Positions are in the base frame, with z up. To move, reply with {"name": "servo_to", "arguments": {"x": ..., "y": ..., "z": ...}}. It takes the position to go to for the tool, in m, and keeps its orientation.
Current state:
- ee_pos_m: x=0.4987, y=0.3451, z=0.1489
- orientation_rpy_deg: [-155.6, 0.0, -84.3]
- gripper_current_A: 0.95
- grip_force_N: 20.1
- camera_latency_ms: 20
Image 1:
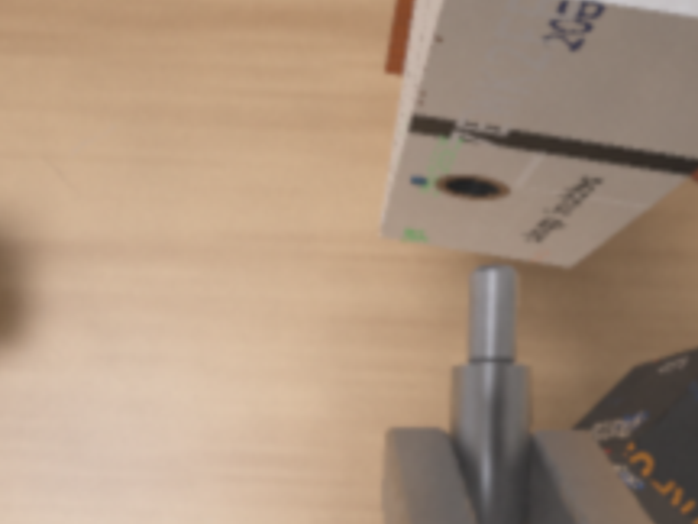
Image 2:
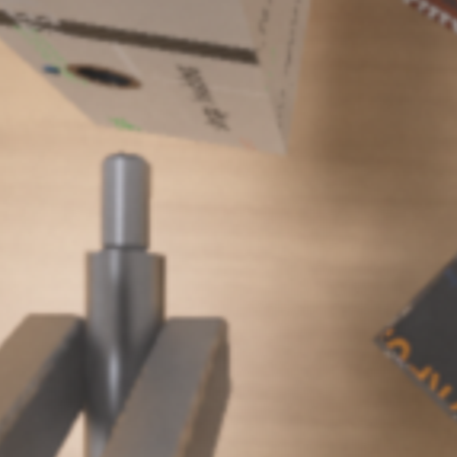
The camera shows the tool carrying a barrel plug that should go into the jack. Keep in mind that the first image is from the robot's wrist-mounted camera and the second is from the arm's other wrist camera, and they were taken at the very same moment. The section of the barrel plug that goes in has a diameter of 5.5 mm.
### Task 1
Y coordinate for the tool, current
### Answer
0.3451
